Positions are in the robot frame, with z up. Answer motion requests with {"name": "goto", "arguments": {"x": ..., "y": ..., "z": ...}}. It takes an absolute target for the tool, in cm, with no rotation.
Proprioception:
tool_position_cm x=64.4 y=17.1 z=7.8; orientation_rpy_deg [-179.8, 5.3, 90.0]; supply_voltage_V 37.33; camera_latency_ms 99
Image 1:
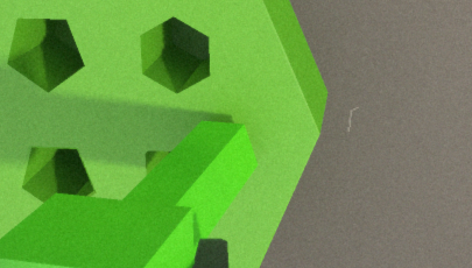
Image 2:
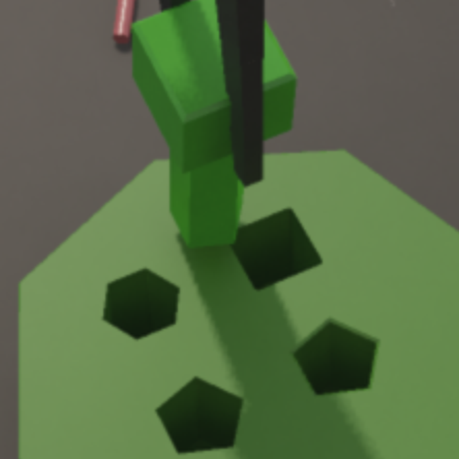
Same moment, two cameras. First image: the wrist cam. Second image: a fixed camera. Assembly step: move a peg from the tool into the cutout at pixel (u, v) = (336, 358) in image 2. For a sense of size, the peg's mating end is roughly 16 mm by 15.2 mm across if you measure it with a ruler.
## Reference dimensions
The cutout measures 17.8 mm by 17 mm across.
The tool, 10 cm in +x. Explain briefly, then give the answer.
Now at x=64.4 y=17.1 z=7.8
Move by x=10.0 y=0.0 z=0.0
x: 64.4 + 10.0 = 74.4
y: 17.1 + 0.0 = 17.1
z: 7.8 + 0.0 = 7.8
Final answer: {"name": "goto", "arguments": {"x": 74.4, "y": 17.1, "z": 7.8}}
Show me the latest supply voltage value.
37.33 V
